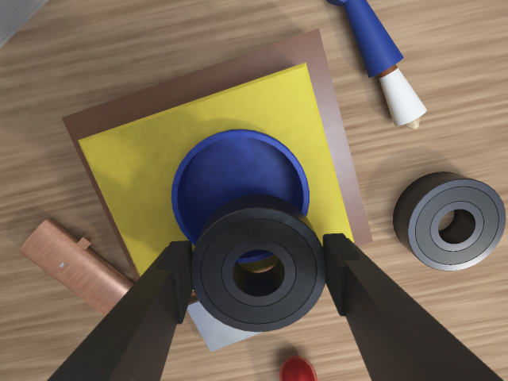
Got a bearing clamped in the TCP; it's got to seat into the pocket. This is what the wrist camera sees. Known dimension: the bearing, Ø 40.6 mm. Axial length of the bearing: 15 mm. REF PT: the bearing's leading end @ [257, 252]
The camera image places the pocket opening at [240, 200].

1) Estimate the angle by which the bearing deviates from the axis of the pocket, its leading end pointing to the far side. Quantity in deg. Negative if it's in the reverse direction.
0.0
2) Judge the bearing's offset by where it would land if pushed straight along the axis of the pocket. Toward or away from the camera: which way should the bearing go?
Toward the camera
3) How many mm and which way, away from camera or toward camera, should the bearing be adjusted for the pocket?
18 mm toward the camera.
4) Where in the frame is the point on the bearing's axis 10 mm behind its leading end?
[258, 265]
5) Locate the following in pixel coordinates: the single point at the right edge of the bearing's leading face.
[317, 252]
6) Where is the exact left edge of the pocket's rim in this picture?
[177, 199]
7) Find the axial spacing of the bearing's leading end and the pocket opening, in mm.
0
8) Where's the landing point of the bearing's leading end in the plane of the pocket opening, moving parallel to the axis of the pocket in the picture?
[257, 251]
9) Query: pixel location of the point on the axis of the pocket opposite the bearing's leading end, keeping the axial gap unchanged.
[240, 200]
